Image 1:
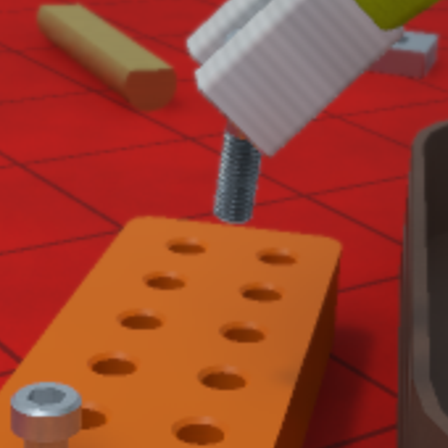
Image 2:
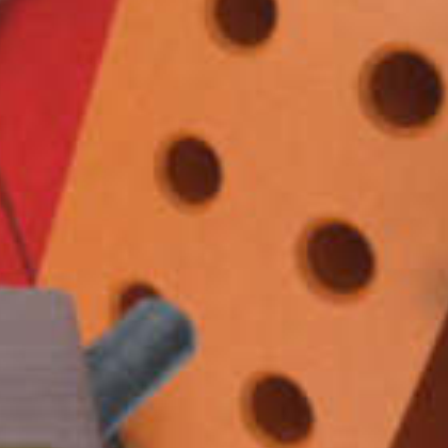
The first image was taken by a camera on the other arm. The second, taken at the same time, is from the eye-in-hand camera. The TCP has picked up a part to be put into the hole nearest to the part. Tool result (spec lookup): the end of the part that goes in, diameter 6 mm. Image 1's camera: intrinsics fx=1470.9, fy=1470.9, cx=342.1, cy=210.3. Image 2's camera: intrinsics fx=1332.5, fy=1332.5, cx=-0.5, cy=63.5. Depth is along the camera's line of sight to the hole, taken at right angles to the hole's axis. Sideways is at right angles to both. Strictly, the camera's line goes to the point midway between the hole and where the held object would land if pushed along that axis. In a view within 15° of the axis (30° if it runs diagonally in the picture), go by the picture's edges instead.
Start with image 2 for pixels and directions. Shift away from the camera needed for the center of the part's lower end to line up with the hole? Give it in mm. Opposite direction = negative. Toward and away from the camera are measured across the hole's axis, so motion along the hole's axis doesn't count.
0.4
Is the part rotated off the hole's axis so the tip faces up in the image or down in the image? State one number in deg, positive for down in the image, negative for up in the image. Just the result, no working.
-12
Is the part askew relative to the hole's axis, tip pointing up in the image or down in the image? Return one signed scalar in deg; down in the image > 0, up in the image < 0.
-12
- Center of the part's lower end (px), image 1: [232, 214]
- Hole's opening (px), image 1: [224, 377]
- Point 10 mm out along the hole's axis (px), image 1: [227, 319]
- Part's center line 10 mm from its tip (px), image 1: [241, 157]
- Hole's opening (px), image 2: [335, 260]
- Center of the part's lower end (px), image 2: [166, 329]
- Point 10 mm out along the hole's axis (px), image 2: [279, 286]
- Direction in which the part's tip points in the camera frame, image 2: [0.62, -0.34, 0.71]
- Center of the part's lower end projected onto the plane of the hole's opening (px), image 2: [335, 252]
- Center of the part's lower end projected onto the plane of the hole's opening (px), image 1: [223, 375]
